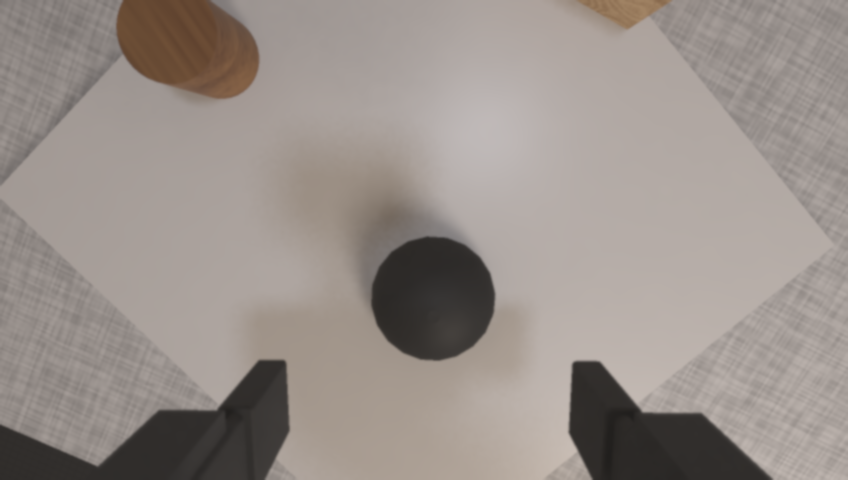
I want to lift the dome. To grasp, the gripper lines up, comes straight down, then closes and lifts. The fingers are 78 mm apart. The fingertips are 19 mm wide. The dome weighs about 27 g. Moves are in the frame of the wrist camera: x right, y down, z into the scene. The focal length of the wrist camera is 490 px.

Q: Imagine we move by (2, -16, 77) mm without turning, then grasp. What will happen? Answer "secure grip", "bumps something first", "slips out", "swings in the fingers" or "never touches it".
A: secure grip
